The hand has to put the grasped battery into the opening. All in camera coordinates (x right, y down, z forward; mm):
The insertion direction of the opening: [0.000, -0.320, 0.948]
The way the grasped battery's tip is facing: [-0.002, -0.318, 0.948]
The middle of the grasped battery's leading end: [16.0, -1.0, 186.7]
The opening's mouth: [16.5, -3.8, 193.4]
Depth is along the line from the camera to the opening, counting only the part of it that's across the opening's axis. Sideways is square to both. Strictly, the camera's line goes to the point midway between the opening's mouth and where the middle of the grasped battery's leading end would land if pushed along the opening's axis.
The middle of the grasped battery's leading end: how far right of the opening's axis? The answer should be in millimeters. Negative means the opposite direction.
-1
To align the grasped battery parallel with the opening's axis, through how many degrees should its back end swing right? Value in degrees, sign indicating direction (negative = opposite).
0
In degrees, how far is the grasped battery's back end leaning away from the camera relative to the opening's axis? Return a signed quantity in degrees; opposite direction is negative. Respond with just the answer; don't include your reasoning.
0
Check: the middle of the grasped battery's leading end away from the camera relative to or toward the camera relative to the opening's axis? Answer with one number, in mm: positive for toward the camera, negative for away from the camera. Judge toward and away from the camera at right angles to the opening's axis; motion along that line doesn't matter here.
0
